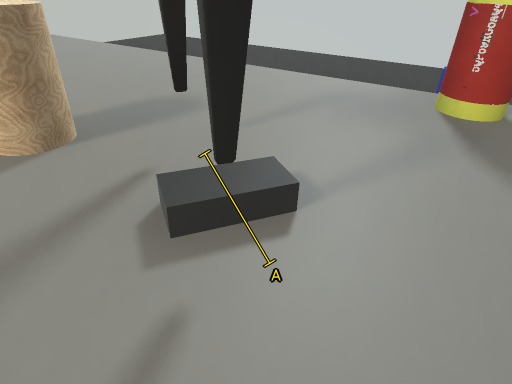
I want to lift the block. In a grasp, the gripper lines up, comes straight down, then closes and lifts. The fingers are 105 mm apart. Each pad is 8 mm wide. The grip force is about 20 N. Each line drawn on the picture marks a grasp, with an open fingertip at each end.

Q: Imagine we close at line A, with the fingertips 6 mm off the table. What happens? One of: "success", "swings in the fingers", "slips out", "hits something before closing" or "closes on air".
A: success
